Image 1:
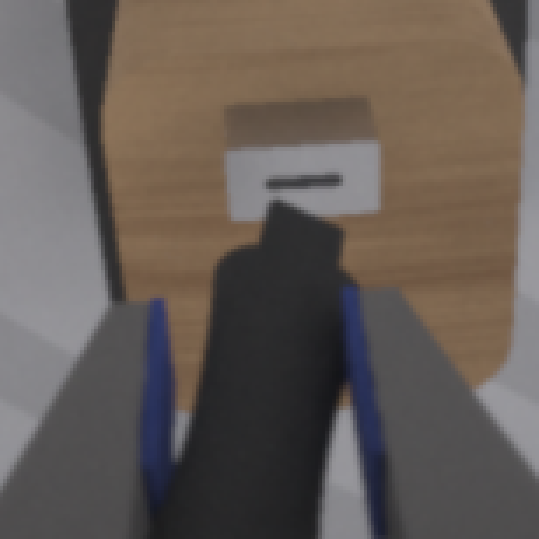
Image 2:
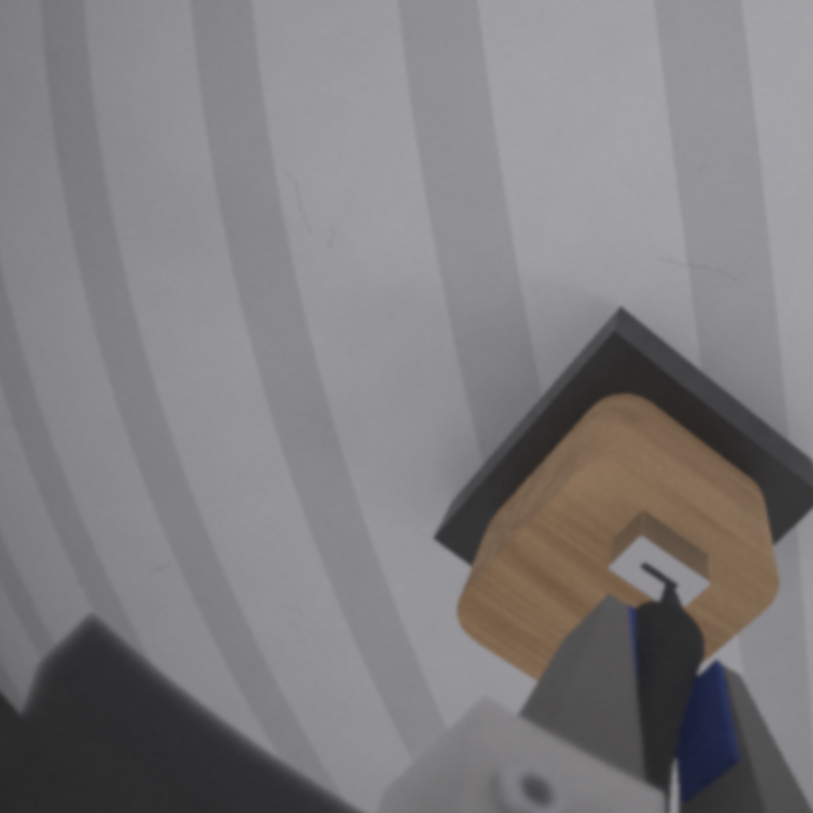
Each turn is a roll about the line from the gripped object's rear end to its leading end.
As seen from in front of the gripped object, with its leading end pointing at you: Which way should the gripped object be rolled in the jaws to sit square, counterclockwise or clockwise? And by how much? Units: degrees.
29° clockwise

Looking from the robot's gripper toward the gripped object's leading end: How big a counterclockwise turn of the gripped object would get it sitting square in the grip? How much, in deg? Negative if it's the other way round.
29

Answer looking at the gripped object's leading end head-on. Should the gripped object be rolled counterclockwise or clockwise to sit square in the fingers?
clockwise

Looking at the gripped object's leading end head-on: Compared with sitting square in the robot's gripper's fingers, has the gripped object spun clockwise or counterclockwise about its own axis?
counterclockwise

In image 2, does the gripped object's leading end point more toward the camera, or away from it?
away
